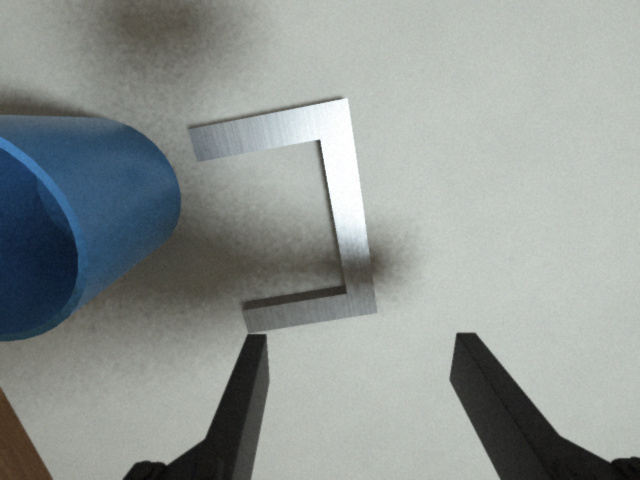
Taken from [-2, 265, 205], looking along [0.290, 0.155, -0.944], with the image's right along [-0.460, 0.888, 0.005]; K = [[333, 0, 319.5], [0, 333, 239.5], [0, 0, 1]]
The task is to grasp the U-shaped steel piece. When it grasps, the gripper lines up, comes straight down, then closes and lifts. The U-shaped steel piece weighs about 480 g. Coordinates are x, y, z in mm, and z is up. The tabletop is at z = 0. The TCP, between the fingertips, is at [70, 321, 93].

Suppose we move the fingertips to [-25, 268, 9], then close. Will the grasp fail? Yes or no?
Yes

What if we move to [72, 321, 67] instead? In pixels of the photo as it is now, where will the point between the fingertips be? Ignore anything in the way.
[351, 326]

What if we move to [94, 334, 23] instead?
[345, 319]

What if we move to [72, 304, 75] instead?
[320, 321]

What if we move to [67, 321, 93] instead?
[363, 353]

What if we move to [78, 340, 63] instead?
[376, 344]

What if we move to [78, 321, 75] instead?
[347, 345]

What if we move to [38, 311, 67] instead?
[368, 257]

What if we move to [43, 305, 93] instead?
[357, 287]
